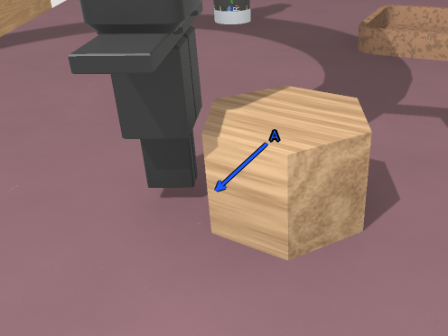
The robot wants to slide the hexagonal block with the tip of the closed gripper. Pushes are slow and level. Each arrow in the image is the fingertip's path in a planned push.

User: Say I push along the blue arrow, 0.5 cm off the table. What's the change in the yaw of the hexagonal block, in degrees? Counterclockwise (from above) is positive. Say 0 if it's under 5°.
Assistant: 40
